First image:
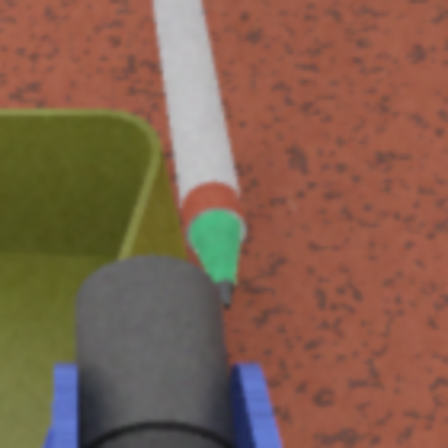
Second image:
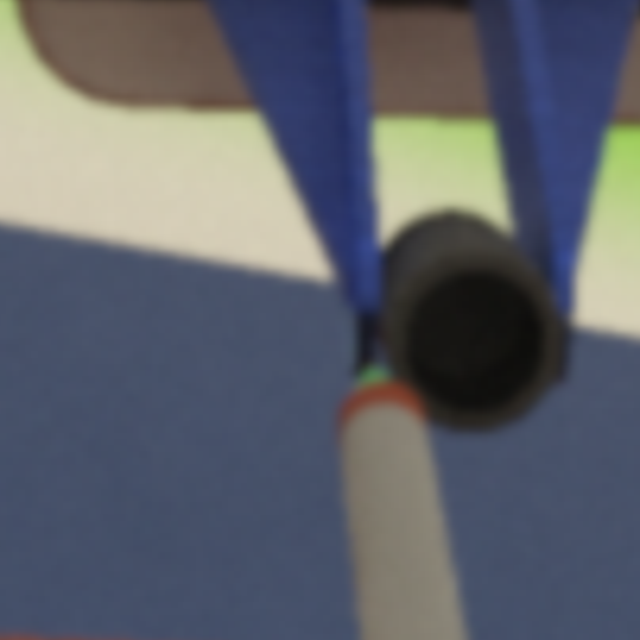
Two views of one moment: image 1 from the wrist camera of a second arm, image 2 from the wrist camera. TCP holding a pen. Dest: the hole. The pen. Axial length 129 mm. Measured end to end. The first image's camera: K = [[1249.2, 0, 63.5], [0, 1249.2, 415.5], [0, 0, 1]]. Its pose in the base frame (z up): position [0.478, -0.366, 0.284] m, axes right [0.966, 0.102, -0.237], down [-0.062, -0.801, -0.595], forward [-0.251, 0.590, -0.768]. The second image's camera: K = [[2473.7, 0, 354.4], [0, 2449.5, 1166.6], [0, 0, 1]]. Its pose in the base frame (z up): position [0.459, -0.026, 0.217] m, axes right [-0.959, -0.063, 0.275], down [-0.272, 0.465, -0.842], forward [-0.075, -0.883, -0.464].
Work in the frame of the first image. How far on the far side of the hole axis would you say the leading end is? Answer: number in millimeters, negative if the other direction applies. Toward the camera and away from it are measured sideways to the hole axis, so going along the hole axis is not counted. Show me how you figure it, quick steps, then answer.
Leading end at x=227, y=305, hole at x=147, y=303
Gap along the axis ≈ 1.6 mm
Pushed straight in, it lands at x=228, y=316
Its miss has a component of 19.6 px to the far side
Scale that way ≈ 5.57 px/mm
Offset = 19.6 / 5.57 = 3.5 mm
So: 3.5
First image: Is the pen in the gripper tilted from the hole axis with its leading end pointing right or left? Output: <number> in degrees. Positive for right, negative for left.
2
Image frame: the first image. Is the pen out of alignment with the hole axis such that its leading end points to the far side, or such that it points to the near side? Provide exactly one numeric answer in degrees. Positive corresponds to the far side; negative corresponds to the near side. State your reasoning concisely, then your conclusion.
Leading end at x=227, y=305
50 mm back along its center line: x=191, y=88
If it were straight, that would be at x=200, y=37
The difference has a component of 46.1 px to the far side
At about 5.6 px/mm, that's 46.1 / 5.6 = 8.2 mm
Its back end leans asin(8.2 / 50) = 9° that way, so its leading end points to the near side
So: -9
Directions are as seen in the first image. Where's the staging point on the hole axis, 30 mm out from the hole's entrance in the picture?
x=138, y=128
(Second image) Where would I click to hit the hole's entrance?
x=475, y=343
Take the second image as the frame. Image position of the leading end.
x=372, y=367
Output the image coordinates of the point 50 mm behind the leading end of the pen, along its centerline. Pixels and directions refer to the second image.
x=405, y=586
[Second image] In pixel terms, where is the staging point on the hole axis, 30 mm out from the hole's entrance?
x=504, y=400
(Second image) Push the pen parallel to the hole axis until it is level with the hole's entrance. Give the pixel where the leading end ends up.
x=371, y=364
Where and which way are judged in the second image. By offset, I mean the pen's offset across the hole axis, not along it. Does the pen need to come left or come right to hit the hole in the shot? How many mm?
Right, 9.7 mm
